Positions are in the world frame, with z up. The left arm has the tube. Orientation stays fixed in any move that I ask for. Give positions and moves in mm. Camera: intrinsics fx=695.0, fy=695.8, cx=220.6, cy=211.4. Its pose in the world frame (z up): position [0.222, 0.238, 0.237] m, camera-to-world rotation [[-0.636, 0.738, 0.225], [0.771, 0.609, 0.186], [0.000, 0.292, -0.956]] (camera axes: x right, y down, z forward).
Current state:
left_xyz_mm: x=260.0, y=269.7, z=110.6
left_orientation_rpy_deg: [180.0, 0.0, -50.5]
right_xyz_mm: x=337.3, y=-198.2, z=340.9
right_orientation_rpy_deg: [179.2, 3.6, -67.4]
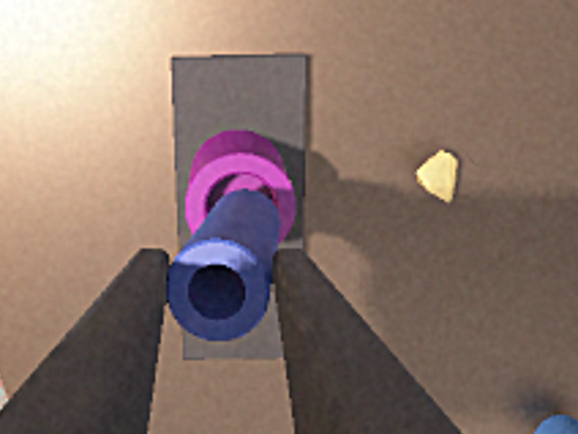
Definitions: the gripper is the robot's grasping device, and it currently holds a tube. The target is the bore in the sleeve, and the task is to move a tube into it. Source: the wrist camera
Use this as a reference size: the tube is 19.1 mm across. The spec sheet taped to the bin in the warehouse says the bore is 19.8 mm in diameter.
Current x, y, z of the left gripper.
x=260.0, y=269.7, z=110.6
